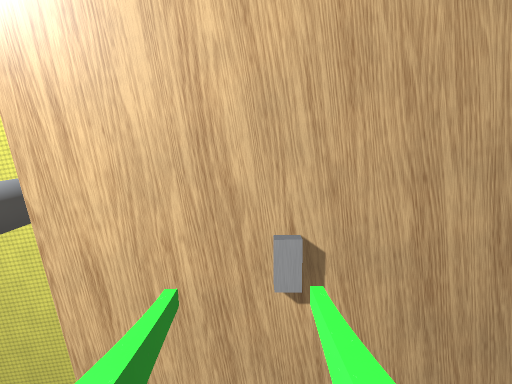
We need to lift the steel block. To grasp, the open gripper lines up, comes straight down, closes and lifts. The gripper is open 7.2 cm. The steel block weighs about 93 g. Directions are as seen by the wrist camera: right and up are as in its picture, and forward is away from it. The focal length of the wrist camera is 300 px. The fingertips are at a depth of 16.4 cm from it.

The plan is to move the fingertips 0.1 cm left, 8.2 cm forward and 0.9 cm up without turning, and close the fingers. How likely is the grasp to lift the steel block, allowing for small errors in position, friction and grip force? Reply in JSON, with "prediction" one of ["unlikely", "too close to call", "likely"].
{"prediction": "unlikely"}
